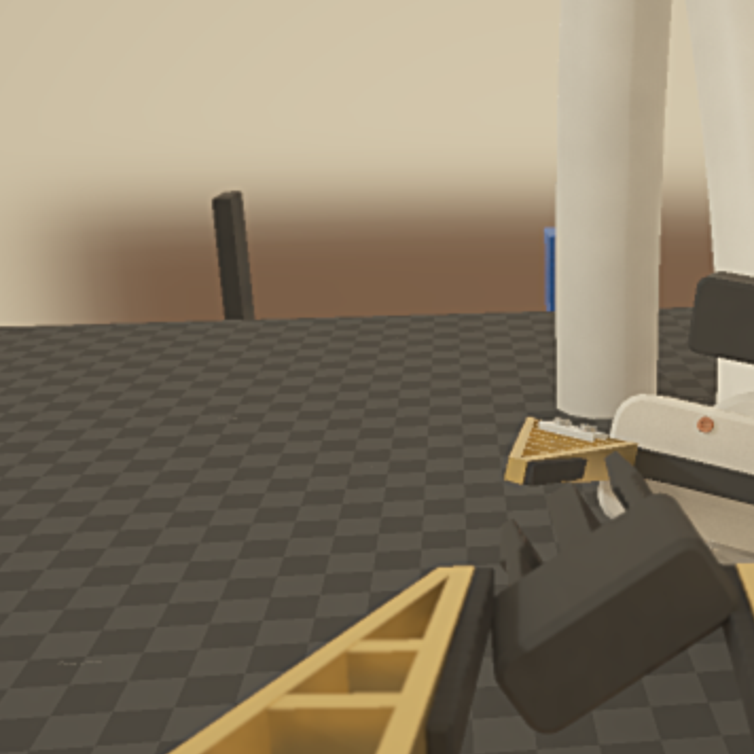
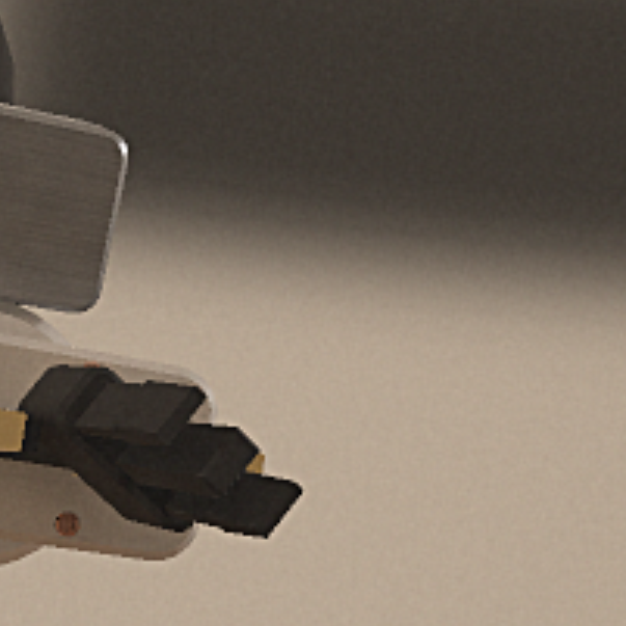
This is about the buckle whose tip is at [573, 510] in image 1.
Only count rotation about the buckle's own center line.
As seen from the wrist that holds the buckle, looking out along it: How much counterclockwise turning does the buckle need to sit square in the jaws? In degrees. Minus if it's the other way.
-32
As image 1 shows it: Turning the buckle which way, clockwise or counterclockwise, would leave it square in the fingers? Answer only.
Clockwise
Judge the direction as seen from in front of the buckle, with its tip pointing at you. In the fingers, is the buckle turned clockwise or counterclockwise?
Clockwise
